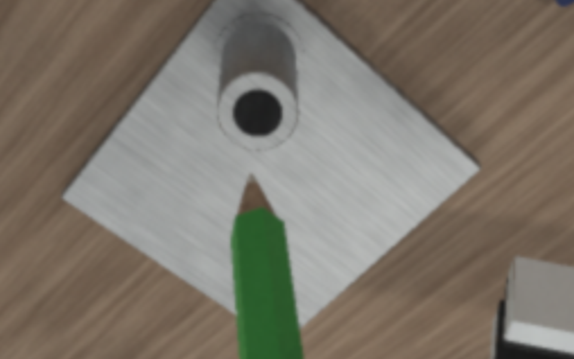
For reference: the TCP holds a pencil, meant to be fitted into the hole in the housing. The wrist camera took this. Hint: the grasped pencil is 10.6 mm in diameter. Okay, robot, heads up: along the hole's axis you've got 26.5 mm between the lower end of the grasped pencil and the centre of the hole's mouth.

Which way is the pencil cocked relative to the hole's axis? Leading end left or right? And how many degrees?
Left, 4°

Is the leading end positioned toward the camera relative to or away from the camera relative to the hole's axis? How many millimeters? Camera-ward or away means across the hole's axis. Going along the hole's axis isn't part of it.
0 mm

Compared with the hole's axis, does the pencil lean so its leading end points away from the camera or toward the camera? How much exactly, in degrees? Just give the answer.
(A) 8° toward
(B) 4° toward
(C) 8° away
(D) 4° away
B

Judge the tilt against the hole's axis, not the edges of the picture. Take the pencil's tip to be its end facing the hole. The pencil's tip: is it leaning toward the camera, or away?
toward
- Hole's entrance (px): (257, 113)
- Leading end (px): (251, 175)
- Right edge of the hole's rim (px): (282, 114)
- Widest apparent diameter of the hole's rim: 50 px
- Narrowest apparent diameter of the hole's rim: 48 px
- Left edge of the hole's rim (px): (232, 112)
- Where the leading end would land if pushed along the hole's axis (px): (252, 114)
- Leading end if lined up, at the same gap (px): (256, 174)
